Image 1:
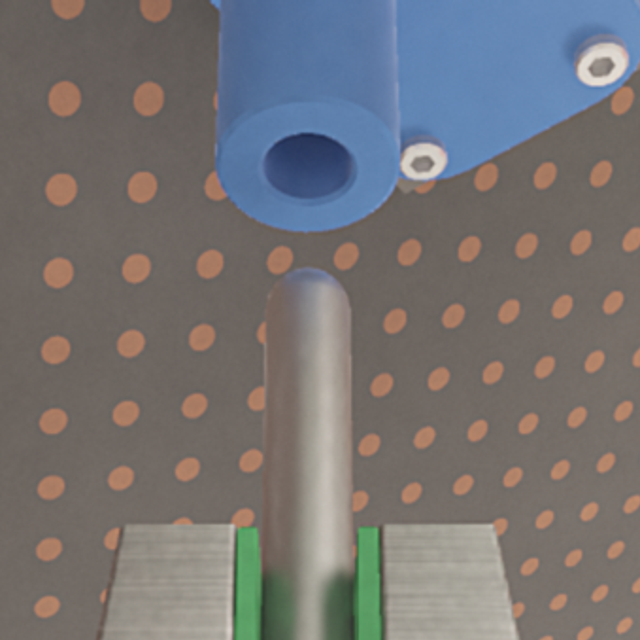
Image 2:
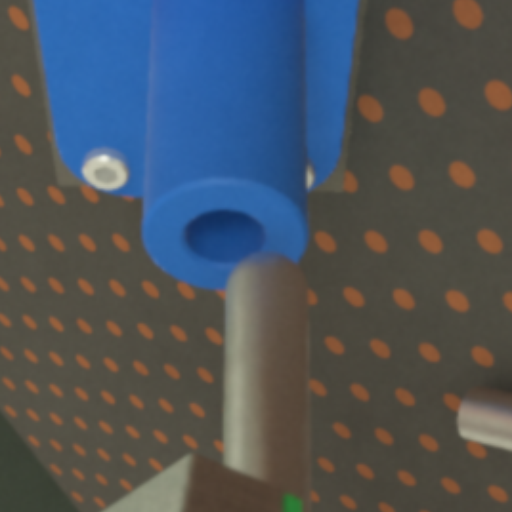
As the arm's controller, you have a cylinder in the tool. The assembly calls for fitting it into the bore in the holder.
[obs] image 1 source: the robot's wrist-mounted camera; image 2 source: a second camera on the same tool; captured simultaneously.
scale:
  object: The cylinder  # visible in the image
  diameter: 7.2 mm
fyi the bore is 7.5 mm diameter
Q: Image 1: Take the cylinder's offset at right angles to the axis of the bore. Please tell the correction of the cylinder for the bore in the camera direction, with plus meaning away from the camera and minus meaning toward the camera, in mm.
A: -6.0 mm

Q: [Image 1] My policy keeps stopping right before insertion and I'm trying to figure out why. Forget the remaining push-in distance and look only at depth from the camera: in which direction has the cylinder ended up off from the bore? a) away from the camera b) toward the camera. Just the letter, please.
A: a

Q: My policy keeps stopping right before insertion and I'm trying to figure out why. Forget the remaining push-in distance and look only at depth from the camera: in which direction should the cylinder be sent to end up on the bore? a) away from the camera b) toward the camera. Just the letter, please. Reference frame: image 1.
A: b
